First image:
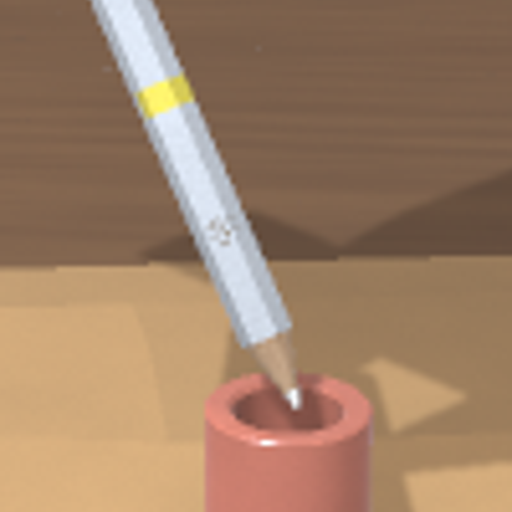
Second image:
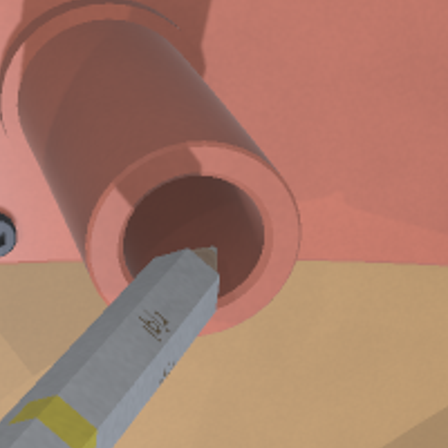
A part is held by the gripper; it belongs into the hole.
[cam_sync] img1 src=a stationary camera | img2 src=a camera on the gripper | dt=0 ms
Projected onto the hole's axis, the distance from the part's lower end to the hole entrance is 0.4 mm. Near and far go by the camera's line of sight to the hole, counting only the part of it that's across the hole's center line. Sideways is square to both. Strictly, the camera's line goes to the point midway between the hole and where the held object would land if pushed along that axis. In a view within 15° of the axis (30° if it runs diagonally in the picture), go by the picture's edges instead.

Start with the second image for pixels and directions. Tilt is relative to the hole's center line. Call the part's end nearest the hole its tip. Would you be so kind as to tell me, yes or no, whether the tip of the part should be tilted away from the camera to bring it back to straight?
No
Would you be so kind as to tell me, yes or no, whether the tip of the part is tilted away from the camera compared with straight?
Yes
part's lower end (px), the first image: (298, 408)
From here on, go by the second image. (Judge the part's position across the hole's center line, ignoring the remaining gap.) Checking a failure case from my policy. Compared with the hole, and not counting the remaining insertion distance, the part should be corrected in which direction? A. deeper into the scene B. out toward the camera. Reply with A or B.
B
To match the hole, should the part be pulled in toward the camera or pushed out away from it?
Pulled in
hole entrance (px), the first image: (288, 406)
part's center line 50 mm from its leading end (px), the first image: (145, 57)
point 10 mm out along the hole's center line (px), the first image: (289, 338)
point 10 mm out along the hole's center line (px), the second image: (227, 298)
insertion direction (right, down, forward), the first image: [-0.07, 0.86, 0.50]
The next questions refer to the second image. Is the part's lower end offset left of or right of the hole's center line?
right
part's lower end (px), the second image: (213, 250)
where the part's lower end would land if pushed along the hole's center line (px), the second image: (212, 248)
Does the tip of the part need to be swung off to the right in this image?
No.
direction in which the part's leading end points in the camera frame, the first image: [0.38, 0.91, 0.14]
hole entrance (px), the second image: (196, 245)
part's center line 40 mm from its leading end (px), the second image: (66, 424)
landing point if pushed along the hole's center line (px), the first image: (298, 410)
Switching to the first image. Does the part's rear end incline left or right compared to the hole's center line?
left
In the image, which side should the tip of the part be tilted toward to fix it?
Left
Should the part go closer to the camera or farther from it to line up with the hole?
Farther
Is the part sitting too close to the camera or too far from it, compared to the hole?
Too close
